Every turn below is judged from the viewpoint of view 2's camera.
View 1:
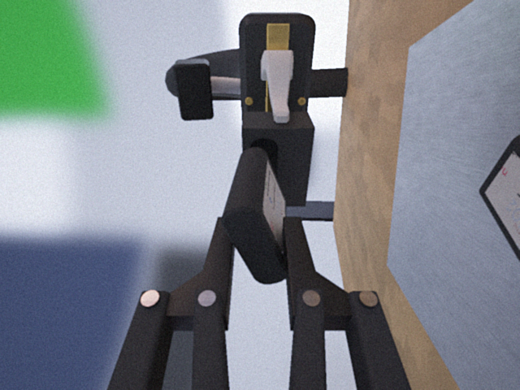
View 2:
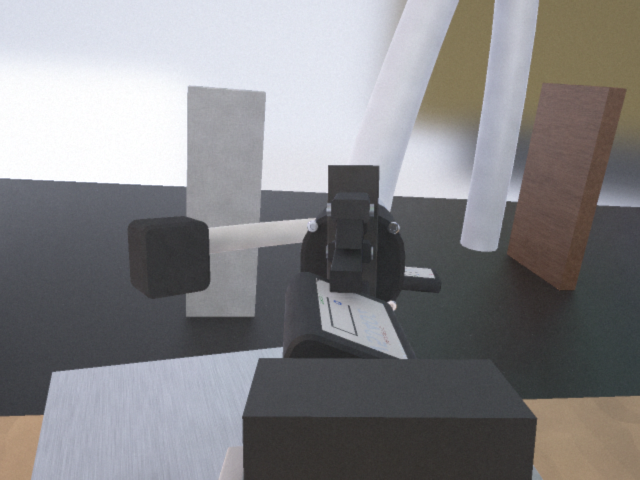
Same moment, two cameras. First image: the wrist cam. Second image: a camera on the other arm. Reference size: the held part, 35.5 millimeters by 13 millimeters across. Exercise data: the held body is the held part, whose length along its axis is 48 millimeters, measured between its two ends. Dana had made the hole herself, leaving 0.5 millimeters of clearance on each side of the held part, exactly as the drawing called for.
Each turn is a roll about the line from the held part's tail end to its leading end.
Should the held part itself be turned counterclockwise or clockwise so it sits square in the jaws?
counterclockwise
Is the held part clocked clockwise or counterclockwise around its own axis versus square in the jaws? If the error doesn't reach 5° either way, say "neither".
clockwise
